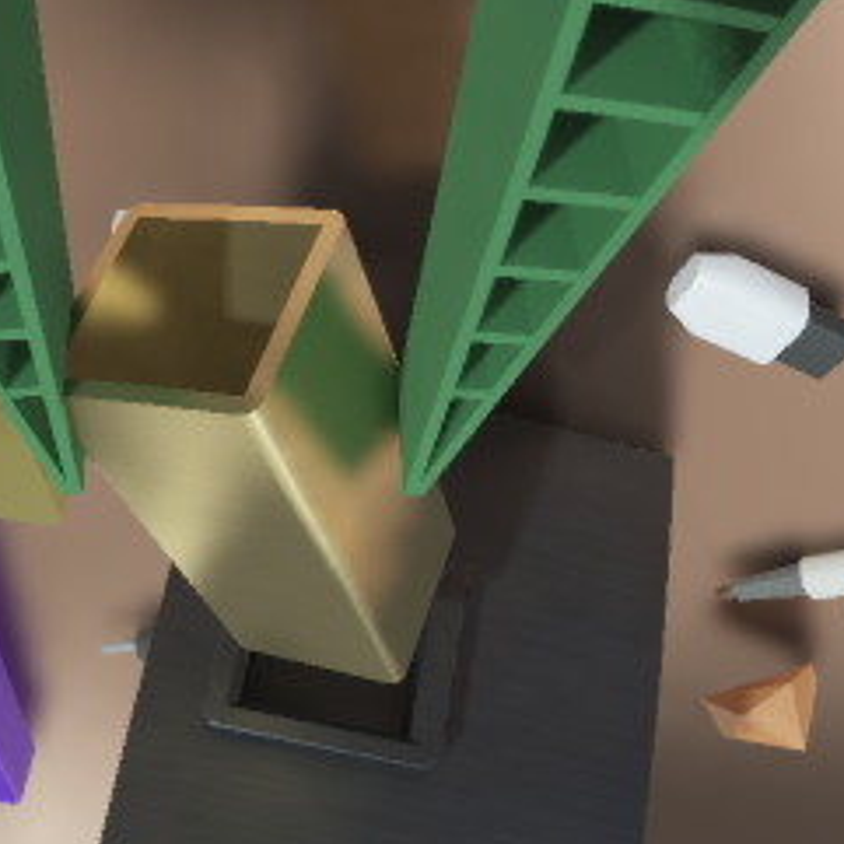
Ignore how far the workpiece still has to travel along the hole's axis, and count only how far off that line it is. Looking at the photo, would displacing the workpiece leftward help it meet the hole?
No
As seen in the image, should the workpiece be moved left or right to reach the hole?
Right
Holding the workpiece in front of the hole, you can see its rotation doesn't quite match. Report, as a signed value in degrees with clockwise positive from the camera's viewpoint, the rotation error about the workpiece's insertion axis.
+9 degrees
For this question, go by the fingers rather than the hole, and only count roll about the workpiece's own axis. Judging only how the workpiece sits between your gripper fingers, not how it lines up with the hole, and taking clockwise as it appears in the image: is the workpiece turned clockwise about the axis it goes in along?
Yes
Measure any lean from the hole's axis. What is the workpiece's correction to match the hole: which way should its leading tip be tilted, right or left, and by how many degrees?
Left, 20 degrees
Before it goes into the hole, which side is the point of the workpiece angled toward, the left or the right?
It's angled toward the right.
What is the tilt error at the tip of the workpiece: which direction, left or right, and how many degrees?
Right, 20°
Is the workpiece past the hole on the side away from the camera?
Yes
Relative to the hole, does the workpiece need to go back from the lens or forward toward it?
Forward toward the lens, 2.0 mm.
